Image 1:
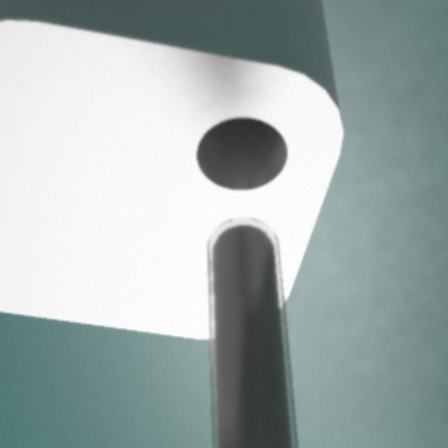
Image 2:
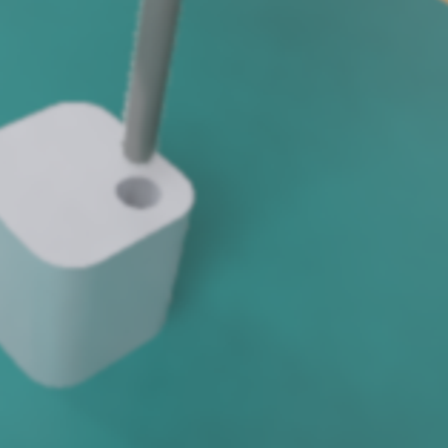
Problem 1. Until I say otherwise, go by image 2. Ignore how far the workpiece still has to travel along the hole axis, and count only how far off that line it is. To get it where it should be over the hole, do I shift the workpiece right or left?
right
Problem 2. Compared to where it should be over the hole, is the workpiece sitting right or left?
left
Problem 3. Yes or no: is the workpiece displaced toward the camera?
Yes
